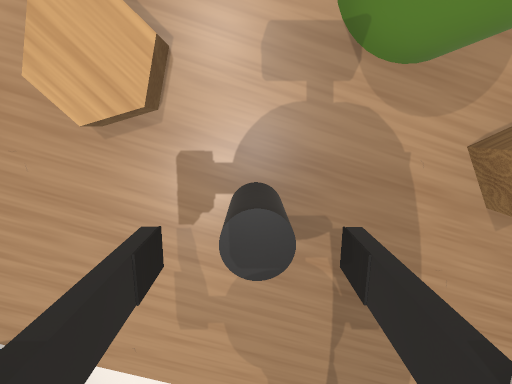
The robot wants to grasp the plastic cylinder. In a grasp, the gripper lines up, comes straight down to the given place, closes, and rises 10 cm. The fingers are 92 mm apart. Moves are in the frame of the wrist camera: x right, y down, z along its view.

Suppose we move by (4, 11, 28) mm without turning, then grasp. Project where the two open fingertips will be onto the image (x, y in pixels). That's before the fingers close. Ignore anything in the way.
(183, 256) and (333, 256)

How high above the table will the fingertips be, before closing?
22 mm

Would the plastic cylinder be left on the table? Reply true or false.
true

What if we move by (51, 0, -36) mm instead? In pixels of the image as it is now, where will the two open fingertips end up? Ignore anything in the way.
(263, 264) and (497, 264)

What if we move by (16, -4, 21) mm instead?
(201, 232) and (357, 233)
